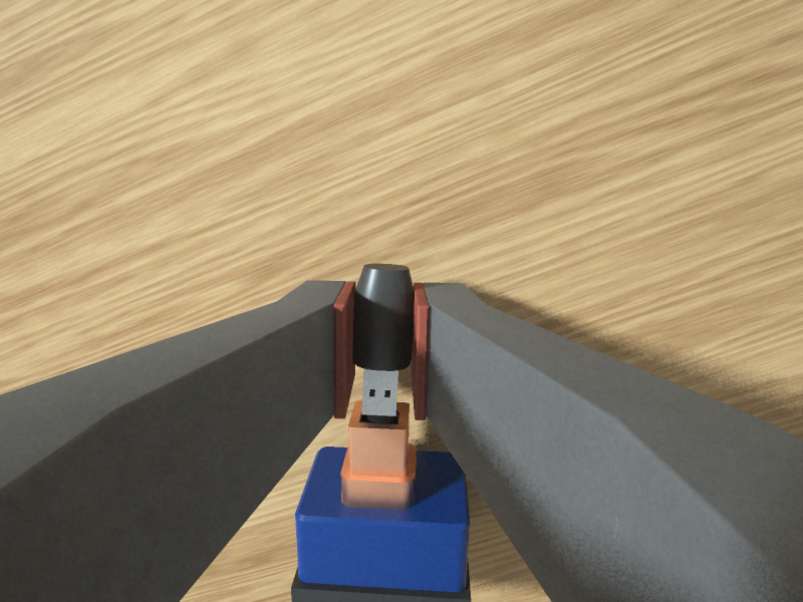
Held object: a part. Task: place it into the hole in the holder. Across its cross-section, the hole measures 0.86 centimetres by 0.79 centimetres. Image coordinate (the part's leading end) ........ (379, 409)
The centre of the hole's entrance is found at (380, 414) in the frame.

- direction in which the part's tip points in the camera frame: [-0.05, 0.97, 0.23]
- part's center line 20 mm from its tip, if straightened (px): (379, 332)

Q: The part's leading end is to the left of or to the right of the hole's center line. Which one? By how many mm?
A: 0.2 mm left
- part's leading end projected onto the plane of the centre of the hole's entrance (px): (379, 415)
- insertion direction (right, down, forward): [-0.01, 0.95, 0.32]

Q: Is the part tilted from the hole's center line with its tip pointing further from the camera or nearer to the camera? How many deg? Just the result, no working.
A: 5° nearer

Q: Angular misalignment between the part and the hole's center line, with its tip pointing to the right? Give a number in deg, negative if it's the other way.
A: -3
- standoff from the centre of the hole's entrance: 1.7 mm
